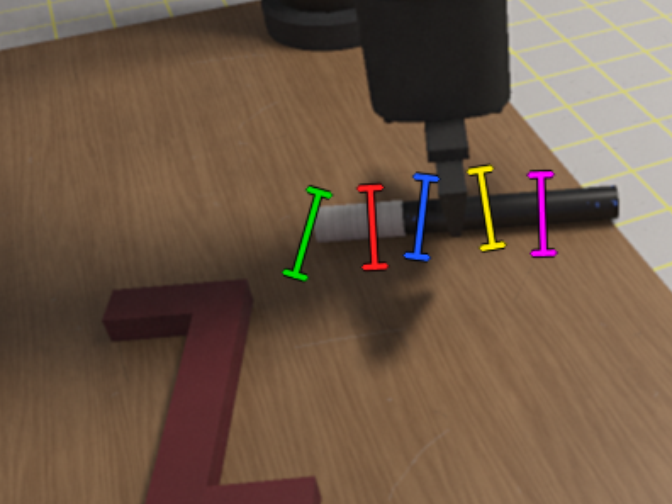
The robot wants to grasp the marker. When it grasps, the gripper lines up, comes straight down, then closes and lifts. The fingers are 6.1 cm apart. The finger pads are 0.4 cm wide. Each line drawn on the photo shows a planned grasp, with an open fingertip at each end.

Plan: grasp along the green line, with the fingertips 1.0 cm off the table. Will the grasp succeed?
No
